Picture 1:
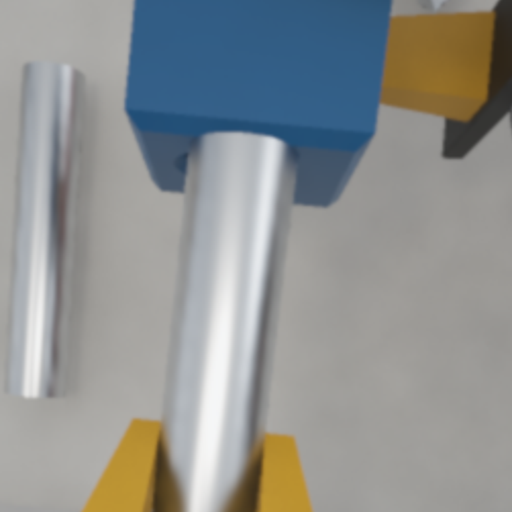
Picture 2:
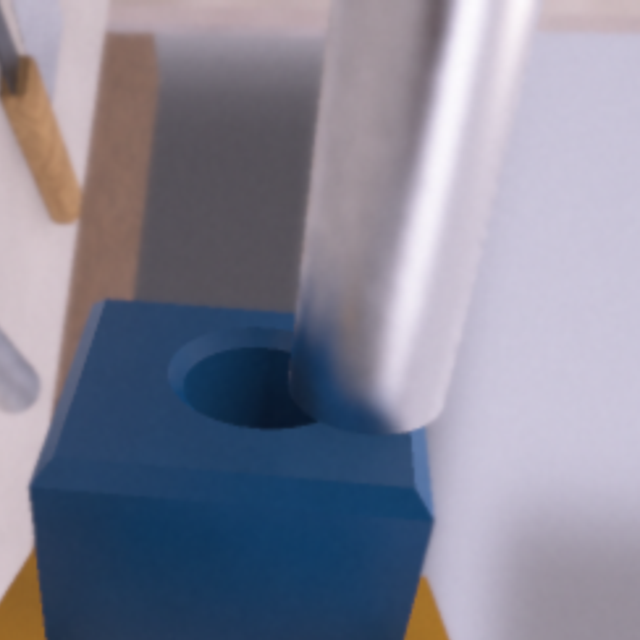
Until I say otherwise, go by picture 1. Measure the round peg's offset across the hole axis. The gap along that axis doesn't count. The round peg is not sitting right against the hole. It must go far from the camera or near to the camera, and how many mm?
Far from the camera, by 13 mm.

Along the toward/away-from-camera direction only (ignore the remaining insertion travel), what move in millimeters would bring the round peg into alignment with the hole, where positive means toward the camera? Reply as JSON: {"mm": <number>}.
{"mm": -13}

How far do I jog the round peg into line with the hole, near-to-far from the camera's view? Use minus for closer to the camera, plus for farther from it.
+13 mm

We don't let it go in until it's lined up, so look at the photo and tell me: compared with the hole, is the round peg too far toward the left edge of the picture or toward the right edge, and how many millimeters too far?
Toward the right edge, 1 mm

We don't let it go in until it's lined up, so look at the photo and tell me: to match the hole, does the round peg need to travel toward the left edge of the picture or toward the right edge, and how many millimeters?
Toward the left edge, 1 mm
